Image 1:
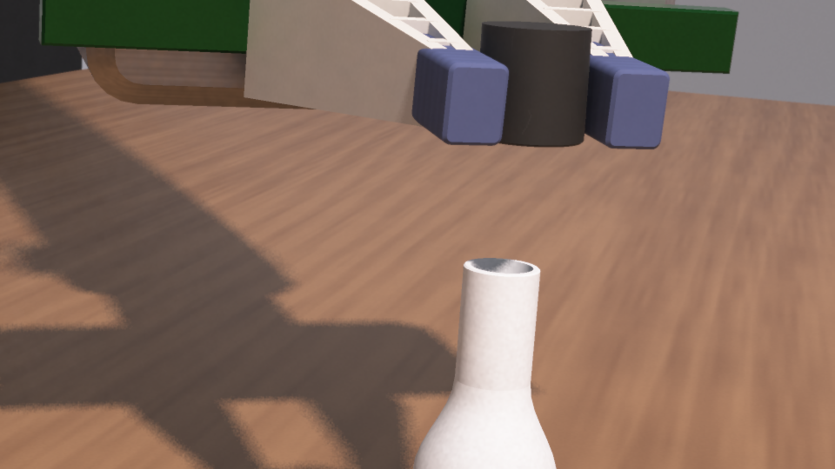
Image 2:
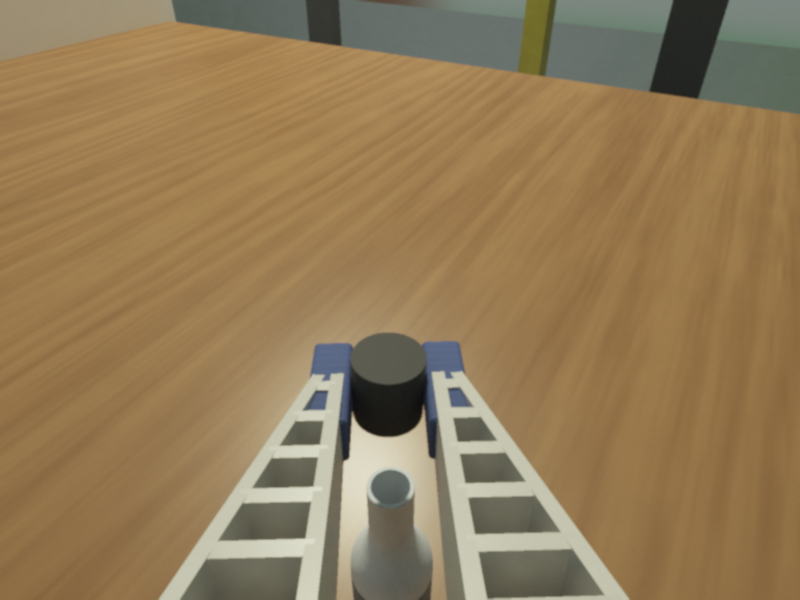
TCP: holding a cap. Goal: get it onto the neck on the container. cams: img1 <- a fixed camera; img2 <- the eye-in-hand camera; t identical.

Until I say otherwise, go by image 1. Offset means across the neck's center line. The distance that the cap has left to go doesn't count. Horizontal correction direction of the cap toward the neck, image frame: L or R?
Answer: L
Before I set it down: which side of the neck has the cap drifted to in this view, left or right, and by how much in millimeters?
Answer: Right, 2 millimeters
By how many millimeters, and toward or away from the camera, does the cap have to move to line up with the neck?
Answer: 5 mm away from the camera.
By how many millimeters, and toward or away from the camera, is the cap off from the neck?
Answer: 5 mm toward the camera.
